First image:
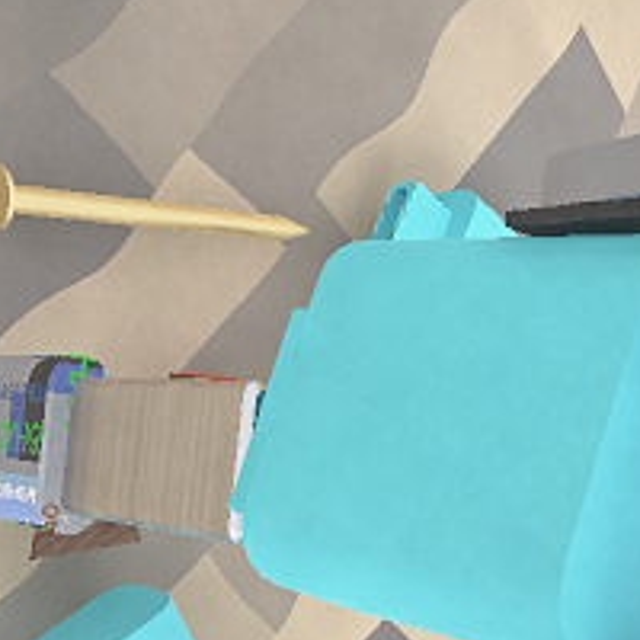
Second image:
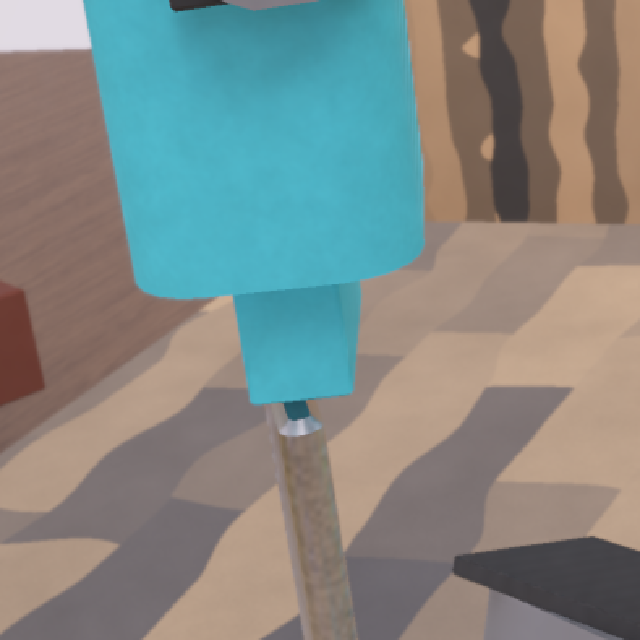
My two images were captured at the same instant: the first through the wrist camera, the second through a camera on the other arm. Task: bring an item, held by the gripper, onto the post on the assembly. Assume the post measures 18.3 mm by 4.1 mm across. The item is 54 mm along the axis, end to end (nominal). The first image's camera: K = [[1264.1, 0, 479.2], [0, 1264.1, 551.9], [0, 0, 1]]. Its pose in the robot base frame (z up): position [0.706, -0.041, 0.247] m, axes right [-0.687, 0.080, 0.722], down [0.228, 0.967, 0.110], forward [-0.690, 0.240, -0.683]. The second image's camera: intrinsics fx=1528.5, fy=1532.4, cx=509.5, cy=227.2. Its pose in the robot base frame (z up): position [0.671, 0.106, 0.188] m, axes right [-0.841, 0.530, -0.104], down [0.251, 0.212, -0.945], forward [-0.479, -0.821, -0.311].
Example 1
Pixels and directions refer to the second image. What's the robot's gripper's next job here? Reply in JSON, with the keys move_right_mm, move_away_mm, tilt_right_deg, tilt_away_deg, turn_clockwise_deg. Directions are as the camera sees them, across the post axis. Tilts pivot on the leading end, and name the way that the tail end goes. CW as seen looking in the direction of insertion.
{"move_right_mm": -2.6, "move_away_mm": -5.4, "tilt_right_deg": 0, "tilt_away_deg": 2, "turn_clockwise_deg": -13}
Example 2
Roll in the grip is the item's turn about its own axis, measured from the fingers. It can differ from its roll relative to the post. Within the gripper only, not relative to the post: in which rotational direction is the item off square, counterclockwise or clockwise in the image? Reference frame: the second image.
Clockwise
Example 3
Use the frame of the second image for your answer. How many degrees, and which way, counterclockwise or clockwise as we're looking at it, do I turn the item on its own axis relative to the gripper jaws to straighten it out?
13 degrees counterclockwise
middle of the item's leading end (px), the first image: (290, 421)
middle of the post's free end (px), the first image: (256, 463)
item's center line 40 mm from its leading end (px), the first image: (563, 457)
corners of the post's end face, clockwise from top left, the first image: (257, 390), (272, 393), (255, 536), (240, 535)
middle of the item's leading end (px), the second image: (310, 346)
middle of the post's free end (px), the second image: (288, 385)
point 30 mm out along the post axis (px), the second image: (236, 70)
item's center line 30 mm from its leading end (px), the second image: (265, 43)
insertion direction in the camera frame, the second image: [0.10, 0.94, 0.31]
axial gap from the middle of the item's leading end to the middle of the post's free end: 1 mm
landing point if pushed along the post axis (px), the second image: (312, 359)
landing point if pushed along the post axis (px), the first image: (283, 421)
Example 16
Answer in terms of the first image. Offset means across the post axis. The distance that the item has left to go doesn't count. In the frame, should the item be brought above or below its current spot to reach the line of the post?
Below
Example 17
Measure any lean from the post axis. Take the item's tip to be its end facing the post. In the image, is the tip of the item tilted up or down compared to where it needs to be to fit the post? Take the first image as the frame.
up
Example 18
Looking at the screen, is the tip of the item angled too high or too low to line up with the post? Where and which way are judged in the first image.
Too high
